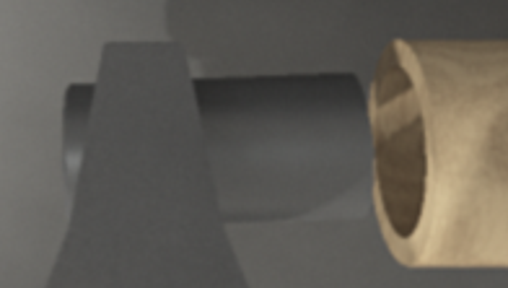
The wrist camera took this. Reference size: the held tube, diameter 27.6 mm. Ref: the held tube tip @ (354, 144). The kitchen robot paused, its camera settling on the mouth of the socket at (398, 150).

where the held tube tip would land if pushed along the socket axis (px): (395, 144)
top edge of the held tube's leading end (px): (348, 72)

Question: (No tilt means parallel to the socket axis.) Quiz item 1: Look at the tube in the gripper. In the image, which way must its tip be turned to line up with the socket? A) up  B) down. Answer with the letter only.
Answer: B

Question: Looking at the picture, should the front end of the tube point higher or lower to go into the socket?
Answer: lower
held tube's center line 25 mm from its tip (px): (223, 149)
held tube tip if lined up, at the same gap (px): (356, 150)
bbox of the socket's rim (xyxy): [374, 64, 427, 238]
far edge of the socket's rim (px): (374, 150)
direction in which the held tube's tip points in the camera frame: [1.00, -0.04, 0.00]
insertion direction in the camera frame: [1.00, 0.00, 0.00]
